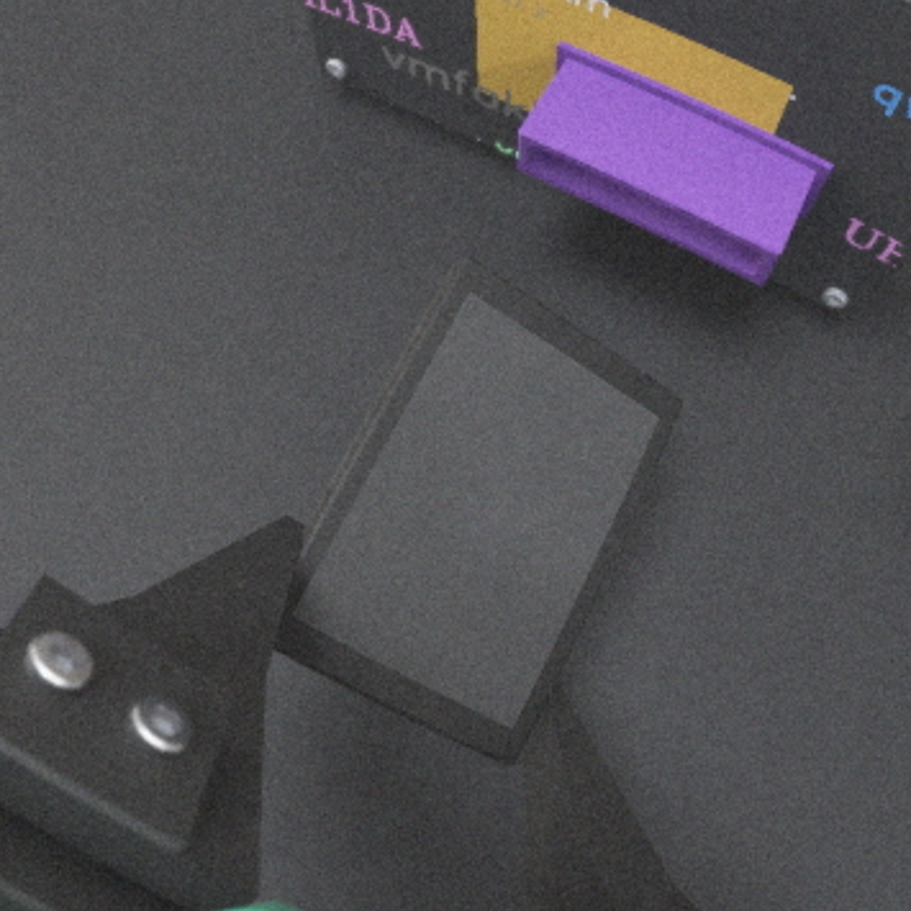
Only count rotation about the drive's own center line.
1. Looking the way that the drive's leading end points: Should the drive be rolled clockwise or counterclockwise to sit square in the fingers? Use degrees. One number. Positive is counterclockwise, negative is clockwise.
0
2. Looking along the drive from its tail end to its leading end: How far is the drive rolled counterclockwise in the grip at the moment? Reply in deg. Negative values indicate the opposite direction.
0
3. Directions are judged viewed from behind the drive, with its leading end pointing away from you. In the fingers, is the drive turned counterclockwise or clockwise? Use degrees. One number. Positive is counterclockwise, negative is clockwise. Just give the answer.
0
